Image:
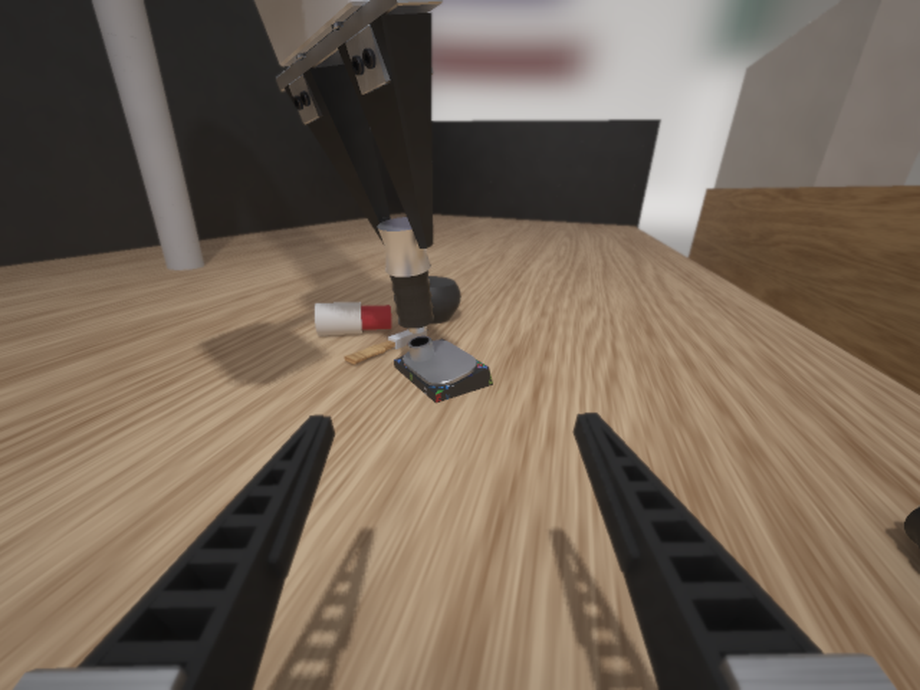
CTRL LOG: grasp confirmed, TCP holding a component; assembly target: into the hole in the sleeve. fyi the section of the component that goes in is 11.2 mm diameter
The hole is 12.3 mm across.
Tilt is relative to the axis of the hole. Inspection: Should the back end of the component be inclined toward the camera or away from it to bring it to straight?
The back end should be inclined 5° away from the camera.
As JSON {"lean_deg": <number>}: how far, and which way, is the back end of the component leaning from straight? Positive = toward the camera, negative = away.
{"lean_deg": 5}
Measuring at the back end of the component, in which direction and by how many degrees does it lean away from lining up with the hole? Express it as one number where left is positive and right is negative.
-3°
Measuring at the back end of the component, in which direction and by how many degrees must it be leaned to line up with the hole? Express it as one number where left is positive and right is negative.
+3°
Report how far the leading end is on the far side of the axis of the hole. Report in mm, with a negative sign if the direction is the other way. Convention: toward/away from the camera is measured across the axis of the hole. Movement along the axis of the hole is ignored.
-4
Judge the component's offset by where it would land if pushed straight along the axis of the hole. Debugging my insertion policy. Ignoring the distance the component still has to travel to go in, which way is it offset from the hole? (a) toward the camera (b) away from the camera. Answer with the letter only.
a
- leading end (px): [417, 328]
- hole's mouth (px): [419, 341]
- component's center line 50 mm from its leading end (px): [405, 248]
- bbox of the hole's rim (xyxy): [410, 336, 429, 346]
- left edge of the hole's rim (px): [410, 343]
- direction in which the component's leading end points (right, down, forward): [0.07, 0.83, 0.55]
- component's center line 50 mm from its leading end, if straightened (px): [399, 247]
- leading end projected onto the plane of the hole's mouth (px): [420, 344]
